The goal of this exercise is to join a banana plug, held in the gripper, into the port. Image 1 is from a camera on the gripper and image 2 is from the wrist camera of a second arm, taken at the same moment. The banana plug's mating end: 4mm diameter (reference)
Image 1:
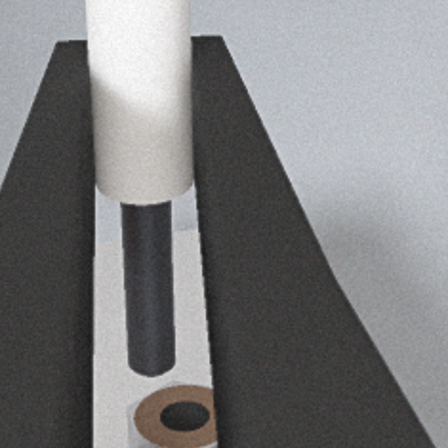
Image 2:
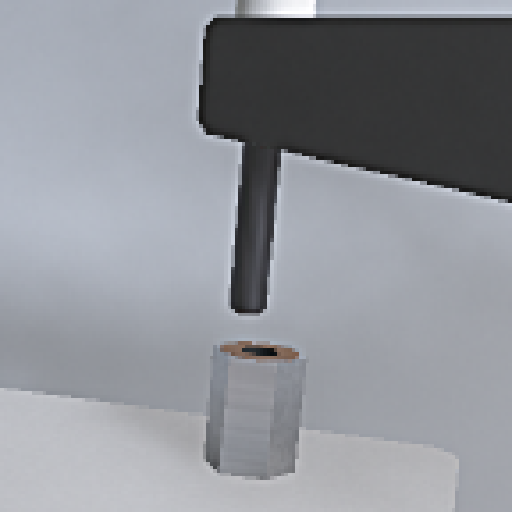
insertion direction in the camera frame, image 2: [-0.09, 0.93, 0.37]
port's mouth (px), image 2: (260, 351)
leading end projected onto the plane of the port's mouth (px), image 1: (153, 410)
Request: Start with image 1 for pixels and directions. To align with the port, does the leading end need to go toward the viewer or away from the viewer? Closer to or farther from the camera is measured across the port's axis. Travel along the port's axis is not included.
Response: toward
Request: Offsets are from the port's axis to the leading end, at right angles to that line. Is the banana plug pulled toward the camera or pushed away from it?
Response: pushed
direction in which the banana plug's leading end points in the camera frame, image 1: [0.00, 0.90, 0.44]
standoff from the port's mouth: 4.5 mm
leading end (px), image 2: (246, 312)
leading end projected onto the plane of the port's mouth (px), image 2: (243, 354)
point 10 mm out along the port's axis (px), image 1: (182, 317)
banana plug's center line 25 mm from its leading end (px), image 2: (270, 60)
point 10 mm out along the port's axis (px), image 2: (269, 258)
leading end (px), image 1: (152, 367)
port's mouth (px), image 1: (184, 416)
